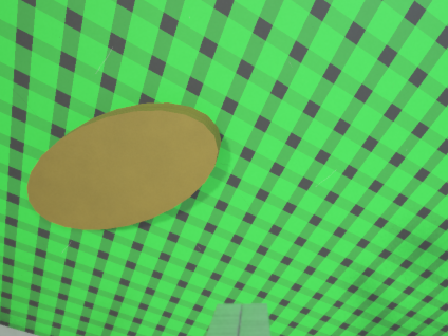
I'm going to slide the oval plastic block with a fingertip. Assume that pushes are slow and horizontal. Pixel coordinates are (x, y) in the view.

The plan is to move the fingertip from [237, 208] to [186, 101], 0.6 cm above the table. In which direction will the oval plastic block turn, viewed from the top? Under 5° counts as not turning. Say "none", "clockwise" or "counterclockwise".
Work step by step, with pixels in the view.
In the view, it goes mostly up.
The center of mass is at [122, 171].
The push's line passes right of the center of mass.
Pushing up, right of the center of mass, turns it counterclockwise.
Answer: counterclockwise
